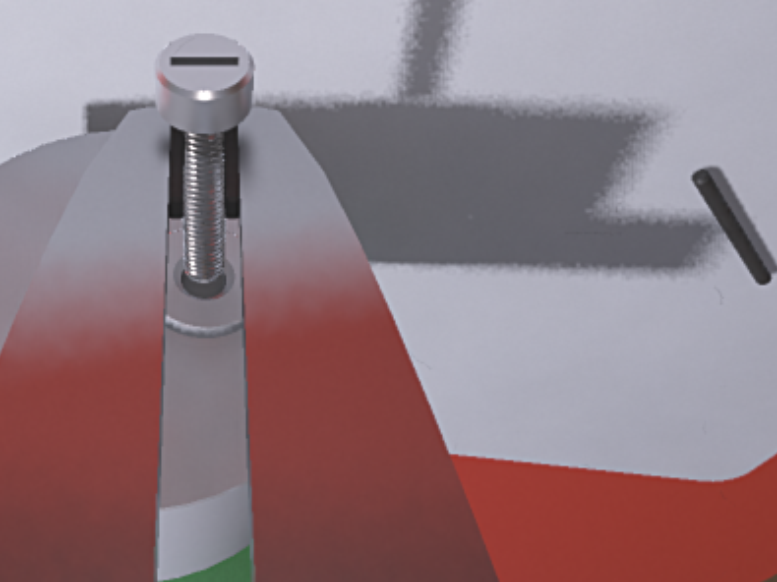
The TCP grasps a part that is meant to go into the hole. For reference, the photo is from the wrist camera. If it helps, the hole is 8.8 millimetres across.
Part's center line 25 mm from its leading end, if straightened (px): [213, 180]
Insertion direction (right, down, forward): [-0.06, 0.69, 0.72]
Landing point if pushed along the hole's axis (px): [203, 271]

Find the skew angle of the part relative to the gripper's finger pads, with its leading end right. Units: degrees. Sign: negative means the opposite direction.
0
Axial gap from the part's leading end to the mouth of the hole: 1.4 mm
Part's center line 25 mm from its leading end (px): [204, 178]
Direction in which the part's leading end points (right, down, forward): [0.00, 0.70, 0.71]
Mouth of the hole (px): [204, 274]
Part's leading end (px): [204, 267]

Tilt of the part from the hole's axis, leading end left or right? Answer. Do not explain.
Right

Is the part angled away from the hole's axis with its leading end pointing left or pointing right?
Right
